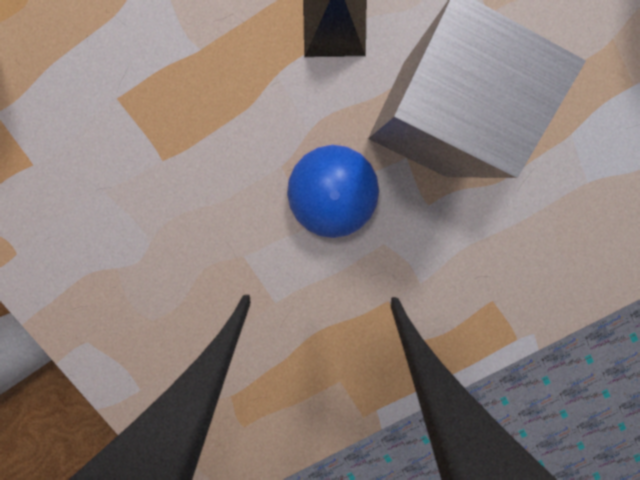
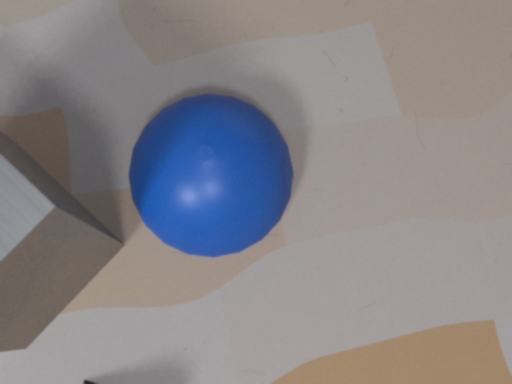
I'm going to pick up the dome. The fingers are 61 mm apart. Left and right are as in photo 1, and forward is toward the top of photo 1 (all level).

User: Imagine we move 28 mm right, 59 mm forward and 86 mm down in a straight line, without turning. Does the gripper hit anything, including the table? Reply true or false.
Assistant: true
